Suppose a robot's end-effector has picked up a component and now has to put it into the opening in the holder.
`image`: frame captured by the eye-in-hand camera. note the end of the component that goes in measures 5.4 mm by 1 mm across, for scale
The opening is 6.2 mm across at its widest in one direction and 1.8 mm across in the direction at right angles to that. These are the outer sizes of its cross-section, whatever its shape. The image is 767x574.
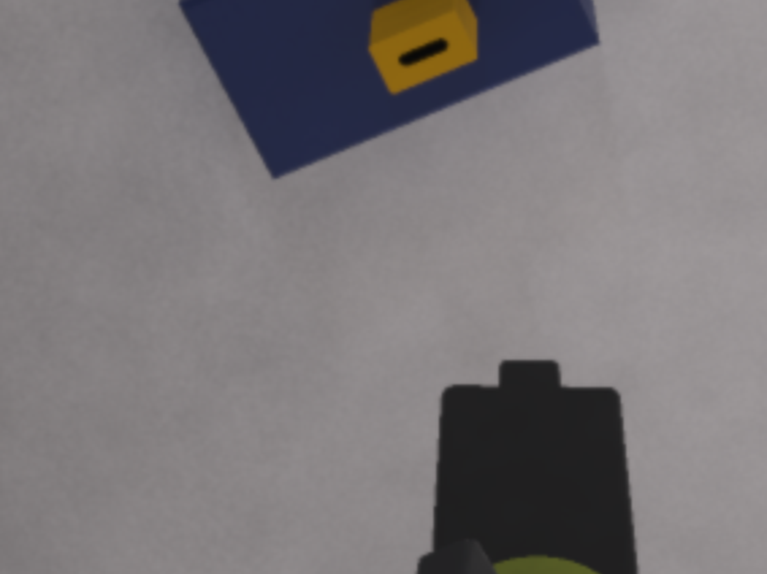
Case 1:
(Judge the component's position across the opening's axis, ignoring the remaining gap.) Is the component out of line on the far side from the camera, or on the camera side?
On the far side from the camera, 3.2 mm.
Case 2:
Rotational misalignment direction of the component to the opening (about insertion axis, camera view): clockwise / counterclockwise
clockwise
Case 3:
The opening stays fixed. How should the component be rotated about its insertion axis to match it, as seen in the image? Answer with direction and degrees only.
counterclockwise 26 degrees
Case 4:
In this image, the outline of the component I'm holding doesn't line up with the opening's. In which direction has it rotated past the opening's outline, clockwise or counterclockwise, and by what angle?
Clockwise, 26°.
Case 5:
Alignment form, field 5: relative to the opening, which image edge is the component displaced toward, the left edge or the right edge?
Right edge
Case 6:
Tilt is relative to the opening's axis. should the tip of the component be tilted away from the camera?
no
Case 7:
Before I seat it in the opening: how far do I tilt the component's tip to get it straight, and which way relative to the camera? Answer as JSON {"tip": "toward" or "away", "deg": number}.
{"tip": "toward", "deg": 3}
